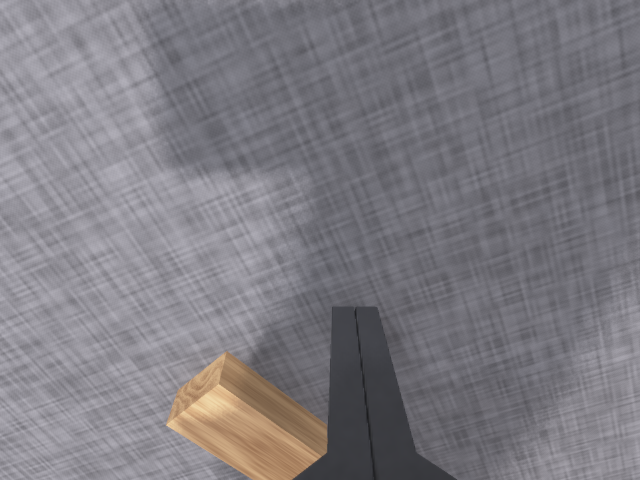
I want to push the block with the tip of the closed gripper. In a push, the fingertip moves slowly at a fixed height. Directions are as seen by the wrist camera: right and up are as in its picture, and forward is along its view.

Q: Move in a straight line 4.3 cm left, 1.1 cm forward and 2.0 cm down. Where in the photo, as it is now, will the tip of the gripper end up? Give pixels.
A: [196, 406]

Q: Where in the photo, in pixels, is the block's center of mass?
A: [251, 424]

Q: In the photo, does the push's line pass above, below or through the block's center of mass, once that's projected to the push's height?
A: Above it

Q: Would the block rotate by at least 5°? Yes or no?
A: Yes
